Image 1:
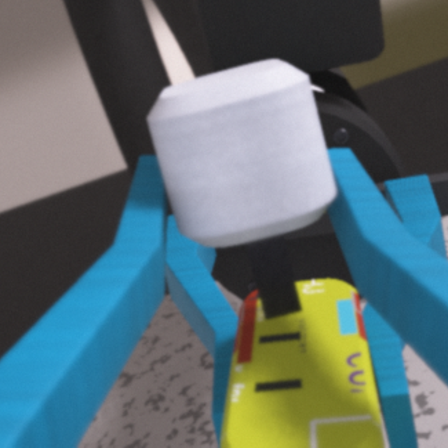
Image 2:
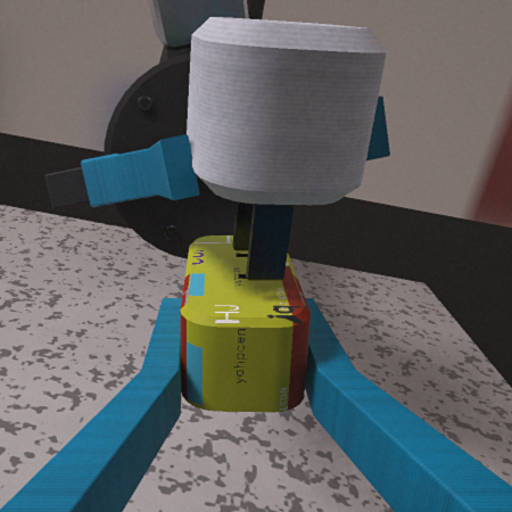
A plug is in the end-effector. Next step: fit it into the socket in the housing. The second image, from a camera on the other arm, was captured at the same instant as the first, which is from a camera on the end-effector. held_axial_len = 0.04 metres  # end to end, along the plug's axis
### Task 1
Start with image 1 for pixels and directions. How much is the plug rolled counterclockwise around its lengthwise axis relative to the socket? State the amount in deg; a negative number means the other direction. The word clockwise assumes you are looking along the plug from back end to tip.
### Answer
9

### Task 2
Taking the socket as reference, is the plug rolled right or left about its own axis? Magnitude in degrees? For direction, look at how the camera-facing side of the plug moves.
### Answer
9° right

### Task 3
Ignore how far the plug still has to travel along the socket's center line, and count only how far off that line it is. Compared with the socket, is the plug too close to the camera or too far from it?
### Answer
Too far

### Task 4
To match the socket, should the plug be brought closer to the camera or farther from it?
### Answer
Closer

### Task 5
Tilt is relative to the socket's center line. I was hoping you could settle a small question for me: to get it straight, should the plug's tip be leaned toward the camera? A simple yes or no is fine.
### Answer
No

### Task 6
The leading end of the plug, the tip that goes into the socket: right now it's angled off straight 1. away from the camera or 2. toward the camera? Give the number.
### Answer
2

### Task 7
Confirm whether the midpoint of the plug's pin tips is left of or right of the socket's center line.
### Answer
Right

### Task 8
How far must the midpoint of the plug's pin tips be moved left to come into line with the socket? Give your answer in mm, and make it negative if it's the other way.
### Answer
2.1

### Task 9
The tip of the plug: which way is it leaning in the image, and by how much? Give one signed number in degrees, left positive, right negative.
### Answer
-3°
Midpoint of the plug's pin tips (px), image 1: (279, 299)
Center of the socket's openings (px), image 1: (279, 360)
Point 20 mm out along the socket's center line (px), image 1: (254, 244)
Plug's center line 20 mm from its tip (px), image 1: (250, 189)
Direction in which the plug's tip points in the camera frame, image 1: [0.26, 0.96, 0.11]
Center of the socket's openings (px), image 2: (254, 265)
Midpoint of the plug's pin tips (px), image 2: (256, 263)
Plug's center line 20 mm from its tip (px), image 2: (269, 153)
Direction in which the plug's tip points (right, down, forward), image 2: [-0.06, 0.90, 0.43]
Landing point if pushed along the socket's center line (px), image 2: (255, 285)
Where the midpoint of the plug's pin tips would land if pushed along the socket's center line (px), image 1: (284, 321)

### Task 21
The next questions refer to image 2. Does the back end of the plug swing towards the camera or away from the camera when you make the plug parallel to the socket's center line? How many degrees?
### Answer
5° away
